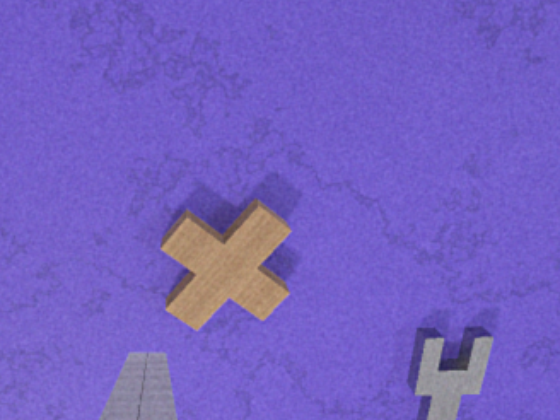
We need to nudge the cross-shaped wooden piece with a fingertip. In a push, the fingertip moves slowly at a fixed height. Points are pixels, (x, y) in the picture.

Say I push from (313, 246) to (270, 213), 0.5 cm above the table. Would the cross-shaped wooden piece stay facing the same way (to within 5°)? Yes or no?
No
